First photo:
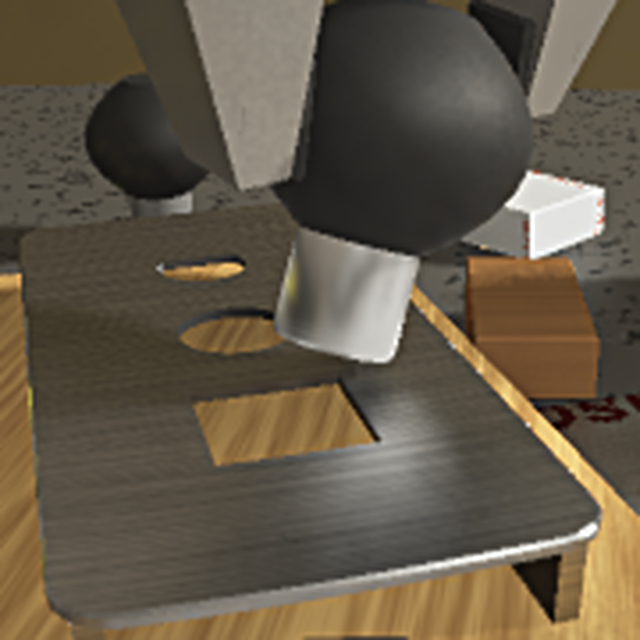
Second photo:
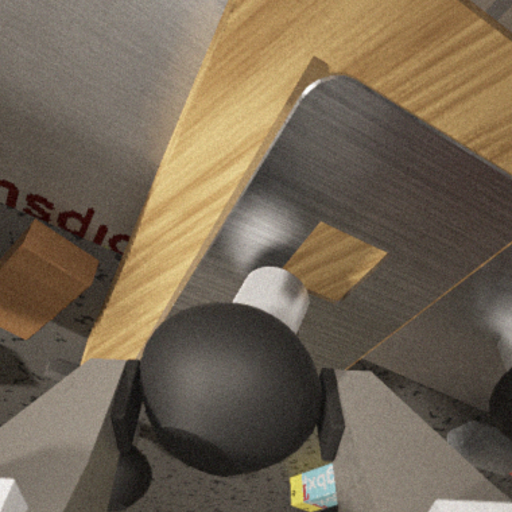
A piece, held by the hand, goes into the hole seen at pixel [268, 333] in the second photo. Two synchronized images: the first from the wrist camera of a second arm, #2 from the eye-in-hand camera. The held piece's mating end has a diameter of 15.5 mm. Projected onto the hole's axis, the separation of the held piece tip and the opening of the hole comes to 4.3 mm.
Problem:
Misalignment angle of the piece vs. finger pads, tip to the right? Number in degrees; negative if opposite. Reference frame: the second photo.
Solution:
21
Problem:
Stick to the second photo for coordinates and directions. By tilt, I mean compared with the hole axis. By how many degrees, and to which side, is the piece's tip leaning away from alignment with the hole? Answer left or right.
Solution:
21 degrees, right
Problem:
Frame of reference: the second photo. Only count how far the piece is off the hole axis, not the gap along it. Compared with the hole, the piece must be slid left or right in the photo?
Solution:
Left
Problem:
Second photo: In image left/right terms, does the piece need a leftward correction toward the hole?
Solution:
Yes
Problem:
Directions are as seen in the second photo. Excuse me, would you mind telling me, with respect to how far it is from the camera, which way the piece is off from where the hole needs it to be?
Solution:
Too near the camera
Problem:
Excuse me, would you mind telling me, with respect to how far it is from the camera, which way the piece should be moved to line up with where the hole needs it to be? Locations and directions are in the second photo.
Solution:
Farther from the camera
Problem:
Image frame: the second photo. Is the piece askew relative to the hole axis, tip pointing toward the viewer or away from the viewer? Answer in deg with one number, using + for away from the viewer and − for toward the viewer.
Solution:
2
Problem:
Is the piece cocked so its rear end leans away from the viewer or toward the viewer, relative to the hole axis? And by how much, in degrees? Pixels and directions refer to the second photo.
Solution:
2° toward
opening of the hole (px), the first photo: (235, 329)
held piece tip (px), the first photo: (332, 344)
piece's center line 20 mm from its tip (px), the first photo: (373, 187)
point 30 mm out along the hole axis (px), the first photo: (223, 116)
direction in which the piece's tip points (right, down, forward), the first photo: [-0.24, 0.97, 0.11]
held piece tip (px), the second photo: (277, 292)
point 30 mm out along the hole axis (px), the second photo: (270, 434)
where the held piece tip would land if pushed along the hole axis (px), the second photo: (277, 278)
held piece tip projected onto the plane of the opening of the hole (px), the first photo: (332, 375)
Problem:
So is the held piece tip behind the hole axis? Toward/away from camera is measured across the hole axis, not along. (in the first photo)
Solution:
no
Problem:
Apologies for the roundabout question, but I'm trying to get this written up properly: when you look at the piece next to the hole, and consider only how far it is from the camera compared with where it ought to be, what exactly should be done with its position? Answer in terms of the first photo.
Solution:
Move it farther from the camera
